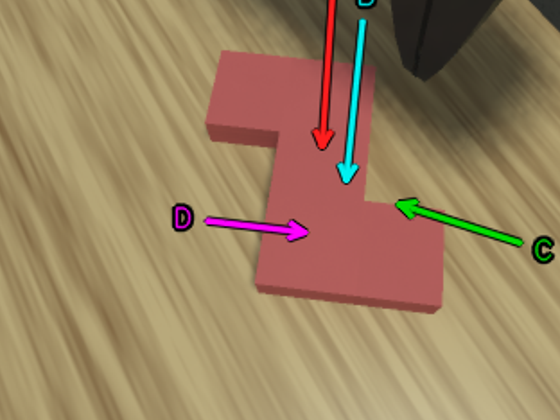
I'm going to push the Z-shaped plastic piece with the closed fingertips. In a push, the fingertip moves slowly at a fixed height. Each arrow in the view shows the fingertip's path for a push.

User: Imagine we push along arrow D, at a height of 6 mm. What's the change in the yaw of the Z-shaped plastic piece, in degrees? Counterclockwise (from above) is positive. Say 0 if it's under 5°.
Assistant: 20
